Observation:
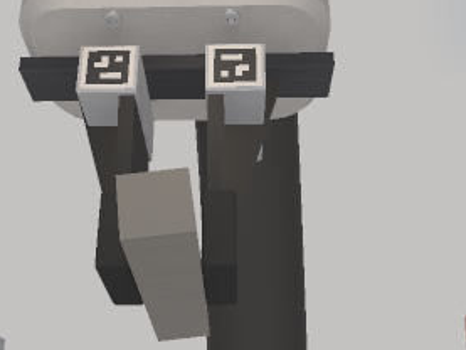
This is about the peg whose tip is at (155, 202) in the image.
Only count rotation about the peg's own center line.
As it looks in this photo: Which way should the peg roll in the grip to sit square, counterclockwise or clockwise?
Clockwise

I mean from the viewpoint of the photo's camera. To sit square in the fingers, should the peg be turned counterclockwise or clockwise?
Clockwise

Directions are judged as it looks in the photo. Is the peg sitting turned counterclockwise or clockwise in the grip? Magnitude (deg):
Counterclockwise, 6.9 deg
